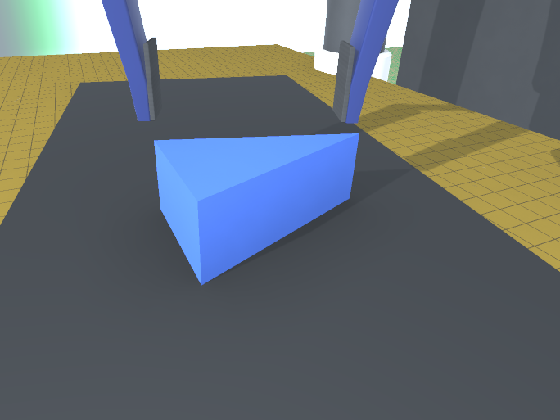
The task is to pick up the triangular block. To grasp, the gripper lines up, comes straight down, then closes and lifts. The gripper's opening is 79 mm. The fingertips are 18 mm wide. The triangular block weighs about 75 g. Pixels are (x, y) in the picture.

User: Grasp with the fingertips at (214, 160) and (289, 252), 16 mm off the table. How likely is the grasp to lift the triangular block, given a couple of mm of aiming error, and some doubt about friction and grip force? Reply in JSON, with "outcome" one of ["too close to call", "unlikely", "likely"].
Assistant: {"outcome": "likely"}
